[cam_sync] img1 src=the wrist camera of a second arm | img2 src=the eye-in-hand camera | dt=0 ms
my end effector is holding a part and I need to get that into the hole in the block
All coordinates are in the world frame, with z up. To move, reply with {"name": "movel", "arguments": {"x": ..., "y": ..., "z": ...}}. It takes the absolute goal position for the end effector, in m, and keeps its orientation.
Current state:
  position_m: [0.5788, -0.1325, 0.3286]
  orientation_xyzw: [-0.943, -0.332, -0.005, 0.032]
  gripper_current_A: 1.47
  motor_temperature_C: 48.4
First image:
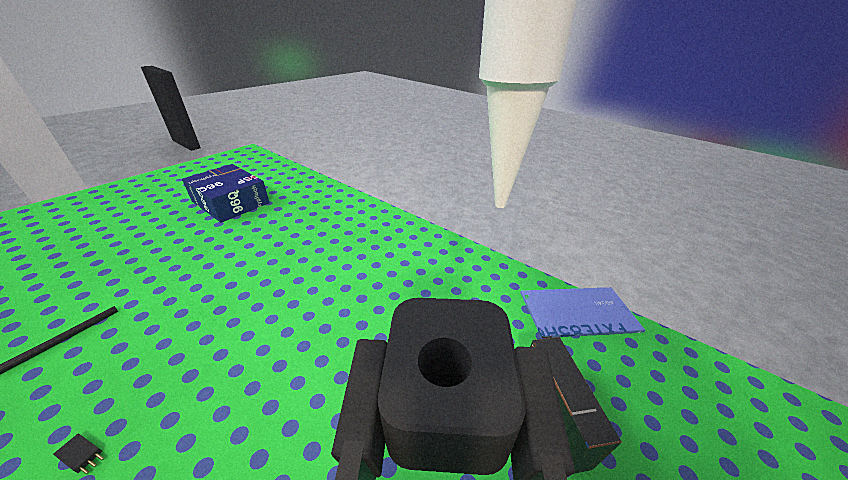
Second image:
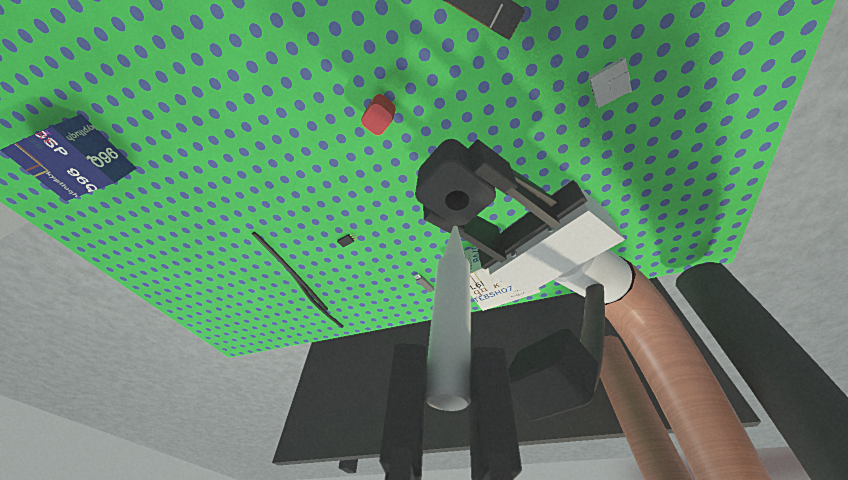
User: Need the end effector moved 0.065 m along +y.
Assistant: {"name": "movel", "arguments": {"x": 0.5788, "y": -0.0675, "z": 0.3286}}
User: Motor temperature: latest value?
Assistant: 48.4 C
